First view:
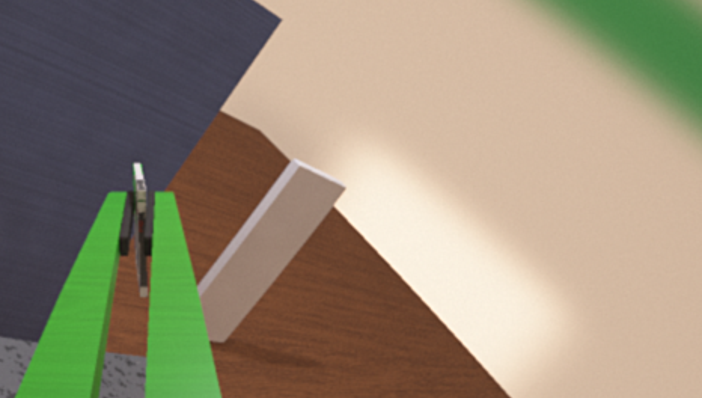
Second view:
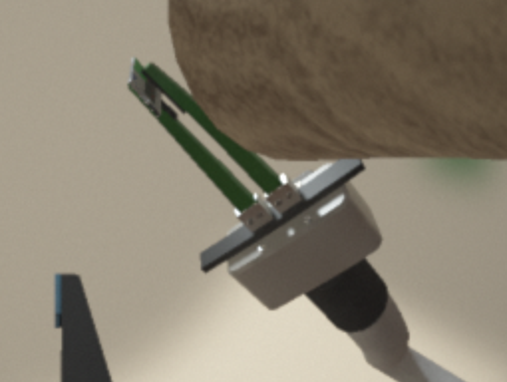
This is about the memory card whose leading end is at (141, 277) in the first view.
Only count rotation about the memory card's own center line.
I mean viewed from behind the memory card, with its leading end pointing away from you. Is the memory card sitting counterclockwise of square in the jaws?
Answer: Yes
